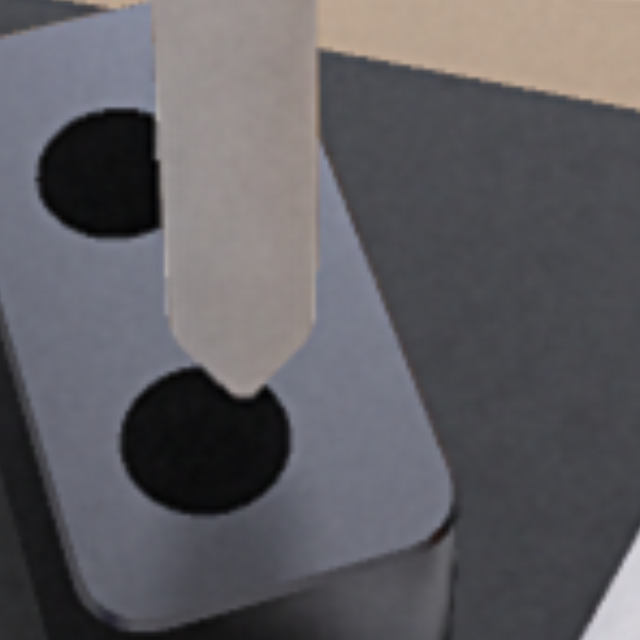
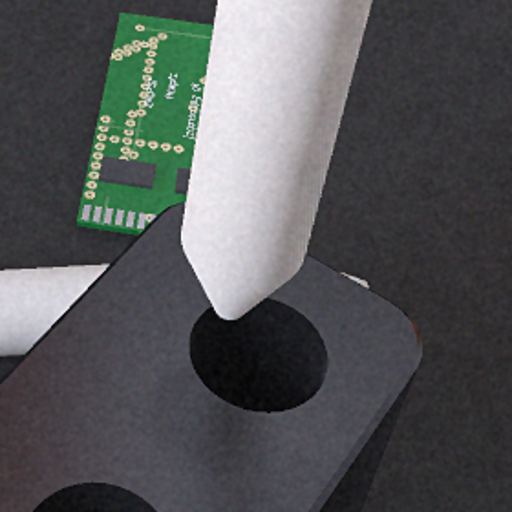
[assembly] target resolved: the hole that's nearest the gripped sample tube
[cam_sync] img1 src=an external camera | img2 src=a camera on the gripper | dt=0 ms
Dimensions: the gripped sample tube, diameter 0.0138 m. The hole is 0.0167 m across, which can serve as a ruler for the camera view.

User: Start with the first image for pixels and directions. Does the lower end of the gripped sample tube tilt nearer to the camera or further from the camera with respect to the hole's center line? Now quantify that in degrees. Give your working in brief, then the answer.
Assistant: If it were straight, the gripped sample tube would be seen about 32° from end-on
It's seen about 32° from end-on
Its upper end leans 32 - 32 = 0°
Final answer: 0°
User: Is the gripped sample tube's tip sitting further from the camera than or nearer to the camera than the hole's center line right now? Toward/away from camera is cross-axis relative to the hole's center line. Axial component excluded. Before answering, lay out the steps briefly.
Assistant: The first image: lower end at (243, 380), hole at (205, 439)
The second image: lower end at (229, 307), hole at (258, 352)
Let g be the gap along the axis, d the offset away from the first image's camera, and s the offset to the right in the first image
s ≈ 3.8 mm
In the first image it looks 5.3 mm out along the axis: 0.52 g + 0.86 d - 0.01 s = 5.3
In the second image it looks 4.0 mm out along the axis: 0.59 g - 0.66 d + 0.46 s = 4.0
Solving: g = 6.4 mm, d = 2.3 mm
Final answer: further
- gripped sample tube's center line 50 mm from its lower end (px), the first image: (235, 58)
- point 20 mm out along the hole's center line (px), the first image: (200, 324)
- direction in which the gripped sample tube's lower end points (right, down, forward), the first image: [-0.01, 0.68, 0.73]
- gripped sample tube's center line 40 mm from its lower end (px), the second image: (281, 59)
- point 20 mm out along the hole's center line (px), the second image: (283, 246)
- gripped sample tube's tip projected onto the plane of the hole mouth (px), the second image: (222, 340)
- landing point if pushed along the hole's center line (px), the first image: (244, 416)
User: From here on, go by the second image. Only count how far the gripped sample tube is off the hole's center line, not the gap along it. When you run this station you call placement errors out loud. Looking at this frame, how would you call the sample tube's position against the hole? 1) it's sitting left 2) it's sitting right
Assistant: 1
